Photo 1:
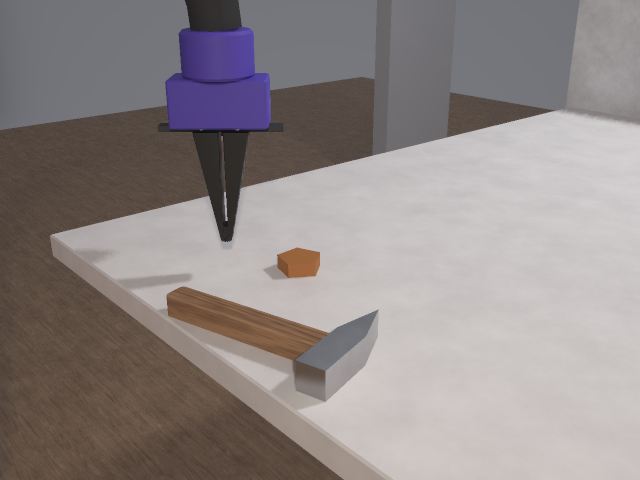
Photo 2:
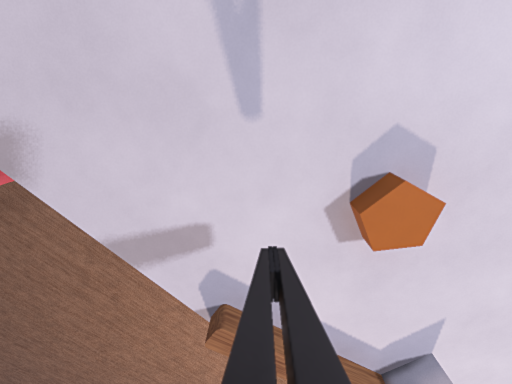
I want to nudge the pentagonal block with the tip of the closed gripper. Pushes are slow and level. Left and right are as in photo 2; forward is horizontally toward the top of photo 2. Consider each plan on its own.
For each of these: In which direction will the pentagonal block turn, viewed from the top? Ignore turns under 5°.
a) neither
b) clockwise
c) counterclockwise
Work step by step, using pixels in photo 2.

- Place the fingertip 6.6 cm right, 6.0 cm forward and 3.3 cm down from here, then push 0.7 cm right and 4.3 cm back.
Center of mass: (393, 214)
Path: (399, 125) to (392, 201)
Looking along the push, its line passes 0.1 cm right of the center of mass.
That leaves almost no lever to turn it.
Answer: a

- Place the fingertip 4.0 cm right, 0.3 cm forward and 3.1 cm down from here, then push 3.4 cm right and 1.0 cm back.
Center of mass: (393, 214)
Path: (333, 223) to (385, 237)
Looking along the push, its line passes 1.6 cm right of the center of mass.
Pushing on the right turns it counterclockwise.
Answer: c

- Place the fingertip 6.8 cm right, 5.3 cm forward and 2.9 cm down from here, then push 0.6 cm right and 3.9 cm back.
Center of mass: (393, 214)
Path: (403, 140) to (396, 208)
The line of the push goes through the center of mass.
That leaves almost no lever to turn it.
Answer: a
